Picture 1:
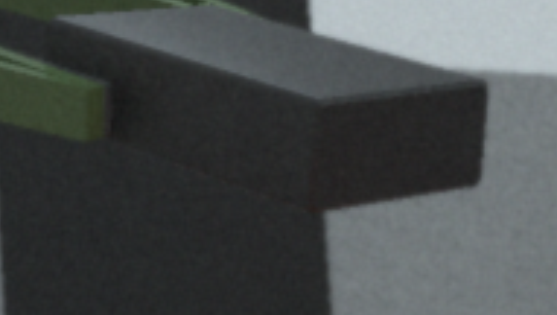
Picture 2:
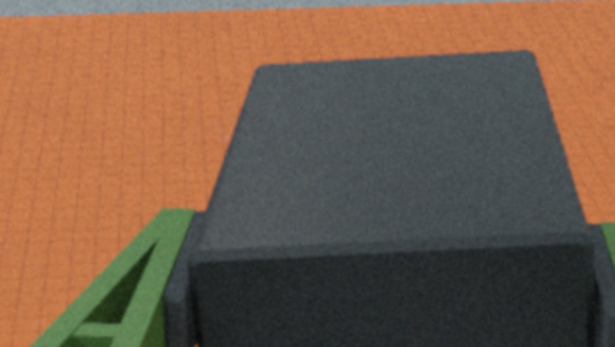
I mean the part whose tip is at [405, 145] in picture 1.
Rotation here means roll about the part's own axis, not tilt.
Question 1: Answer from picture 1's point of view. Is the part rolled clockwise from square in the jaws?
Yes
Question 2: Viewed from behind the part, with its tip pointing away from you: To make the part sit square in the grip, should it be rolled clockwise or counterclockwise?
Clockwise
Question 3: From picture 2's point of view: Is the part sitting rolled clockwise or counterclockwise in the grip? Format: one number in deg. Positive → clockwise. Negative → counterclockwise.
-5
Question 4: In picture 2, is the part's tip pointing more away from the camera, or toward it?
Away
